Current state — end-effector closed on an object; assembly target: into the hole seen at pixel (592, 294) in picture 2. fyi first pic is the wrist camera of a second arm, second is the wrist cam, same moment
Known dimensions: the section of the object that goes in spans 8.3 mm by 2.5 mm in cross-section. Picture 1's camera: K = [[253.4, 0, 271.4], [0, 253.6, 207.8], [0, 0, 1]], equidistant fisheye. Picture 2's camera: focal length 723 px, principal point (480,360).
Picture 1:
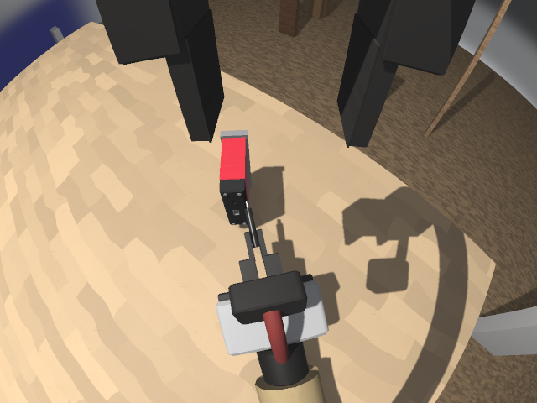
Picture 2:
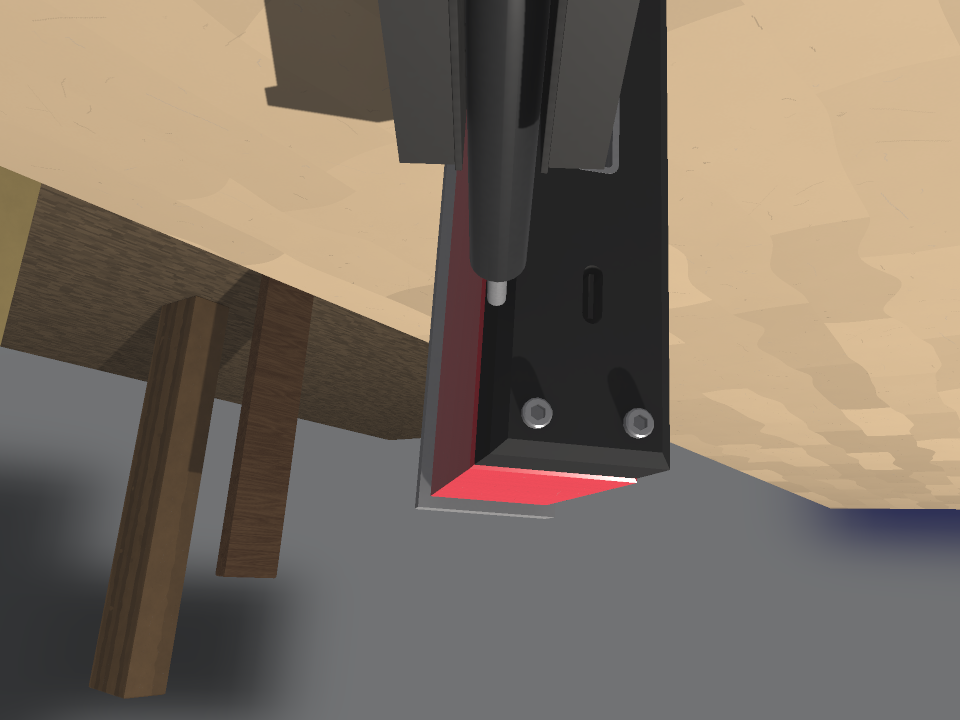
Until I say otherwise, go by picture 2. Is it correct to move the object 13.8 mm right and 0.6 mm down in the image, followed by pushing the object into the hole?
Not yet. Tilt the object's back end 10° right and 14° down in the image, pivoting on its leading end. Then make that move, and slide it straight in.
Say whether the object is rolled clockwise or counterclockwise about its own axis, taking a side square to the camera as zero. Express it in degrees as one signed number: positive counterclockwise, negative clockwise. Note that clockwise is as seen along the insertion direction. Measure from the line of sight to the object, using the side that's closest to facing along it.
0
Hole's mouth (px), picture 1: (233,202)
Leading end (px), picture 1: (246,202)
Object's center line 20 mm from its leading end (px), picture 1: (250,221)
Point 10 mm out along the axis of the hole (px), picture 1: (233,210)
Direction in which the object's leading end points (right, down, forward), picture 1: [-0.22, -0.96, 0.19]
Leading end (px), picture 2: (497,281)
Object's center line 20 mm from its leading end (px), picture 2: (501,175)
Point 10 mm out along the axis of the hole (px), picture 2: (618,267)
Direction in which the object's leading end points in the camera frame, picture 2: [0.00, 0.49, 0.87]
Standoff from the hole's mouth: 1.1 mm
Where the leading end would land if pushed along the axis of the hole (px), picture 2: (495,284)
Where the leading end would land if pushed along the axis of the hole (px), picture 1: (246,201)
